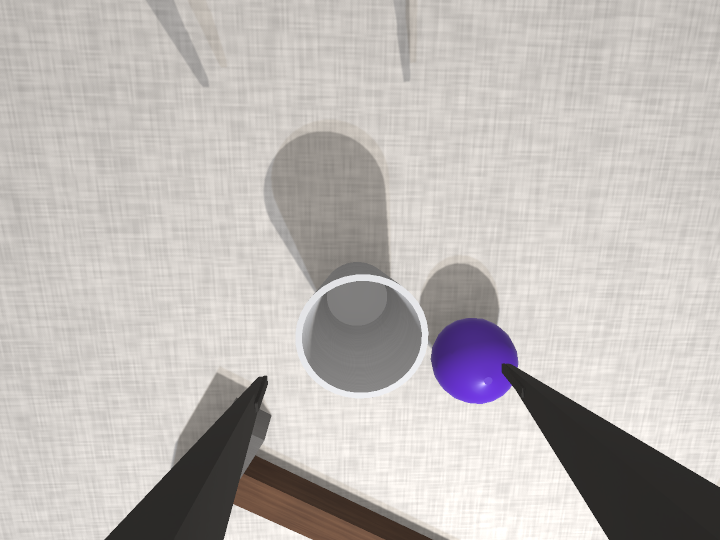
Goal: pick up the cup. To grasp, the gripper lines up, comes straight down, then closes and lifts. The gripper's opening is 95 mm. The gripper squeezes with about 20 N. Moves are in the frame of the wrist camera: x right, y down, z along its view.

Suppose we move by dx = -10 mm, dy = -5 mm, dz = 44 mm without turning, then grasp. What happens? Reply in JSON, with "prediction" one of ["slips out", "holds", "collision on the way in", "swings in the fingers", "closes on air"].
{"prediction": "closes on air"}
